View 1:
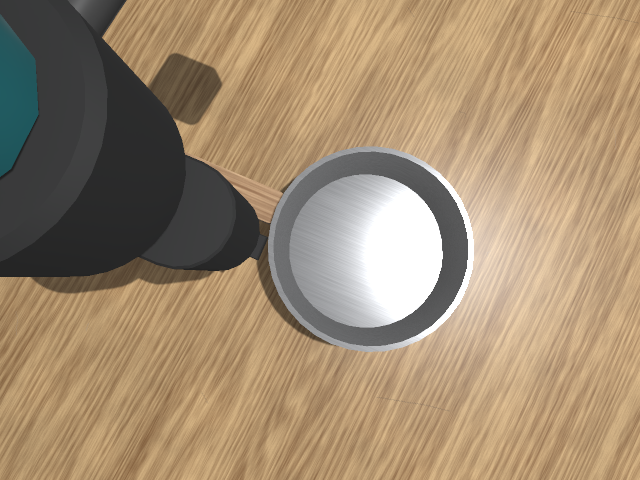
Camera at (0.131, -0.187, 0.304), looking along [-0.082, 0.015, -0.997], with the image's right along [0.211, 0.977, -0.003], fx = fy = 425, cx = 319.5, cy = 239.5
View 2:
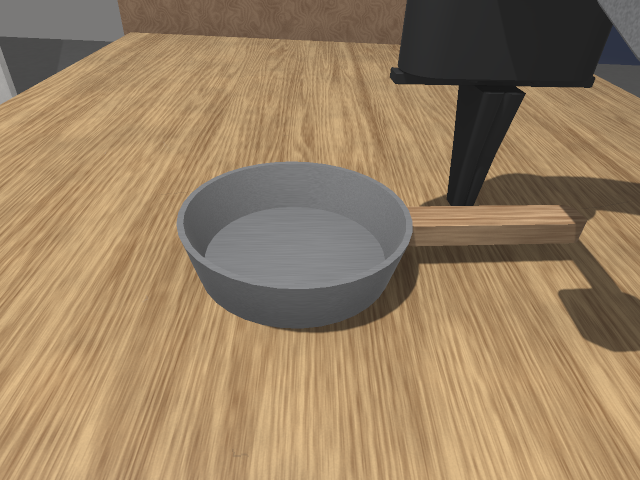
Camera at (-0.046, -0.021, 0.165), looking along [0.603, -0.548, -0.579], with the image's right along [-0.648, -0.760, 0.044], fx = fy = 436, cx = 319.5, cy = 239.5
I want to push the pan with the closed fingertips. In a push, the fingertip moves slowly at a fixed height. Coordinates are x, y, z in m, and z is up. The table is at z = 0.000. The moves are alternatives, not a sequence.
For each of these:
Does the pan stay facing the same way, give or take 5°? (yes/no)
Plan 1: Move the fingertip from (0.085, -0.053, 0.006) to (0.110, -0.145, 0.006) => yes
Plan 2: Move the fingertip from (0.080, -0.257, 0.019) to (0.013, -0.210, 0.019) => no
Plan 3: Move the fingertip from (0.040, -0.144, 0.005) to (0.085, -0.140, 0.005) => no
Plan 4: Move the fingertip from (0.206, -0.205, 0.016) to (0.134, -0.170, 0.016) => yes
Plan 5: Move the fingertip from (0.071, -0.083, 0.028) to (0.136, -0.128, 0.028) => no
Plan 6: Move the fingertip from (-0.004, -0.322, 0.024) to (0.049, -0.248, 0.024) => yes
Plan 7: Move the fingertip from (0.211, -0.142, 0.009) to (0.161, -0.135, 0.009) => no
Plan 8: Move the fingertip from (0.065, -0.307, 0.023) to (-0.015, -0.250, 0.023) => no
